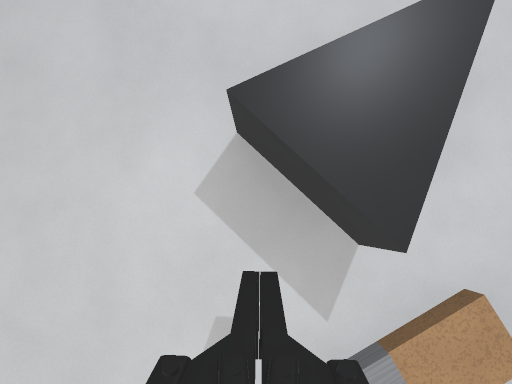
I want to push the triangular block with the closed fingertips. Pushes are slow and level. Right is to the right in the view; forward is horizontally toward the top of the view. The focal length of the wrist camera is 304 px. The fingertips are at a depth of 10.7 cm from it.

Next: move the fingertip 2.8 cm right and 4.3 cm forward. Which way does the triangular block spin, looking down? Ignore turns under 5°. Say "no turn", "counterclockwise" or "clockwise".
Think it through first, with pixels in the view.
The push goes from [259, 287] to [335, 166].
In the view, it goes mostly up.
The center of mass is at [358, 120]. Projected to the push's height, it's at [363, 114].
The push's line passes through the center of mass.
Pushing up, through the center of mass, slides it with almost no turn.
Answer: no turn

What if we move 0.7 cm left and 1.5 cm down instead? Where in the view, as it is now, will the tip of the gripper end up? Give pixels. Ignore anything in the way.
[242, 279]

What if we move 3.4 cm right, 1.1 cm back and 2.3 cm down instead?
[342, 304]

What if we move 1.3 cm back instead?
[259, 326]
